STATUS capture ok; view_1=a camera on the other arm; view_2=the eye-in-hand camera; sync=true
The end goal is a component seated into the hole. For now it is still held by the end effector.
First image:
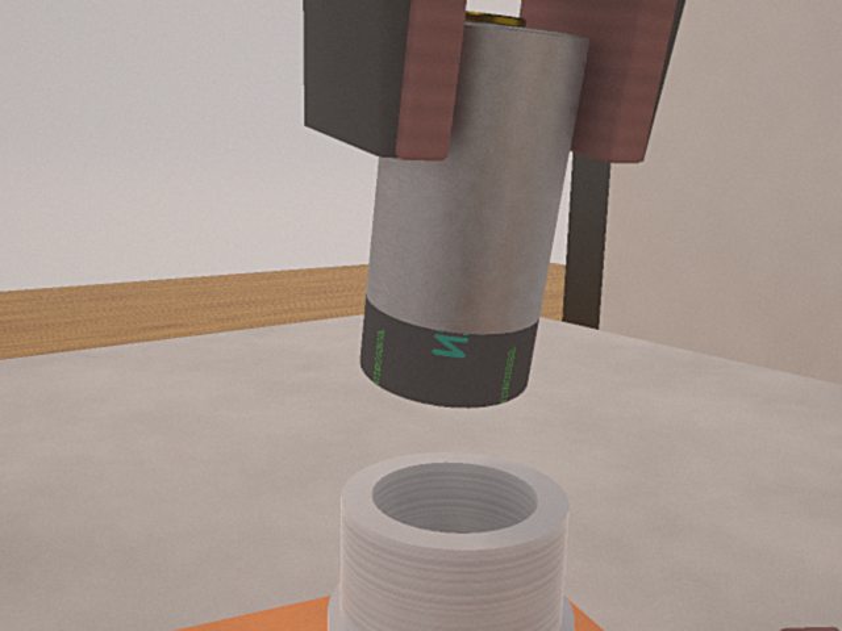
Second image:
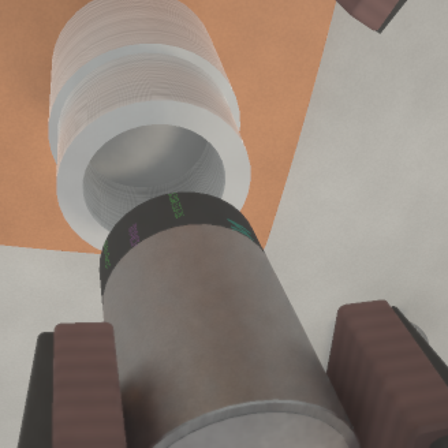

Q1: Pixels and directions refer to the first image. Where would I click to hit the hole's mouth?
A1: (454, 494)
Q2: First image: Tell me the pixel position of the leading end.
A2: (443, 369)
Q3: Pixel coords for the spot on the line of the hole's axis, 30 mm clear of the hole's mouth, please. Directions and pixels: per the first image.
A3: (461, 309)
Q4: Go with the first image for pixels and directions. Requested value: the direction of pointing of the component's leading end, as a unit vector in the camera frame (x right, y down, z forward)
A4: [-0.12, 0.93, 0.35]
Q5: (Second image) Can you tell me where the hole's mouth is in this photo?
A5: (154, 186)
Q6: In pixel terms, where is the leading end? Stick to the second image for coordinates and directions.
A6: (179, 263)
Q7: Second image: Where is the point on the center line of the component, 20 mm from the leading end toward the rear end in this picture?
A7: (200, 334)
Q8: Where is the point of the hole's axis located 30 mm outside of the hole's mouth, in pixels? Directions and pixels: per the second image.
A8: (173, 298)
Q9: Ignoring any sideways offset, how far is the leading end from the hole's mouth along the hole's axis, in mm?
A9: 20.5 mm
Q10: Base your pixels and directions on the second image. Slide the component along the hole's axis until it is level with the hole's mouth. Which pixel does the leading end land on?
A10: (165, 190)
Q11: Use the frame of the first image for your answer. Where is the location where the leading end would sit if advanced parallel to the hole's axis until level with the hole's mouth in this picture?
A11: (439, 494)
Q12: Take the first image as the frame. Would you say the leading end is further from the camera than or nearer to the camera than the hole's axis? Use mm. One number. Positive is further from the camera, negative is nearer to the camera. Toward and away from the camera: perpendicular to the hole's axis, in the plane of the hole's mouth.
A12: -0.3
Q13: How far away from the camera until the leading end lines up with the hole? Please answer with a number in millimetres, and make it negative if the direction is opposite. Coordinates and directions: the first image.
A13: +0.3
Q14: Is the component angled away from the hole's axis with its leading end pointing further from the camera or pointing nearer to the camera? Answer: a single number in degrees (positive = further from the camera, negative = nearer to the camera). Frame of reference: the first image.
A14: +9.3
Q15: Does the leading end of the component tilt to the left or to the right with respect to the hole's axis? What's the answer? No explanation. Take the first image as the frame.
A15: left
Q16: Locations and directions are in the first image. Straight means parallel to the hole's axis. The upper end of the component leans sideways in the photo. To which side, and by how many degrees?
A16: Right, 5.5°
